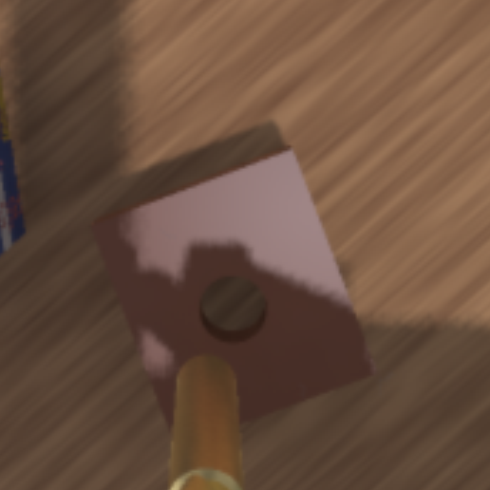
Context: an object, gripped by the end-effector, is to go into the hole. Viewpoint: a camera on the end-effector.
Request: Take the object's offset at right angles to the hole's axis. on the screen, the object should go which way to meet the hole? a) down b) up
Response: b
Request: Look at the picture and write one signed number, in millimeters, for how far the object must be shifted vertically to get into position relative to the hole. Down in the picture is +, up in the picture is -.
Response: -6 mm
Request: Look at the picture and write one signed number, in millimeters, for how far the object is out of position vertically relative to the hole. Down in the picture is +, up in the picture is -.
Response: +6 mm
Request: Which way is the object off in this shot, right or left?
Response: It's off to the left.
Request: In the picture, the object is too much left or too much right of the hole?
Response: Too much left
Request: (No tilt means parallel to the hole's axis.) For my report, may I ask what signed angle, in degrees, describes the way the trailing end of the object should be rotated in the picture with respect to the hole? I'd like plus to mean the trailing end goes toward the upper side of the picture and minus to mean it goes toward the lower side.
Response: +2°
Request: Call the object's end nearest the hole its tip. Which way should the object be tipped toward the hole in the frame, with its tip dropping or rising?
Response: dropping
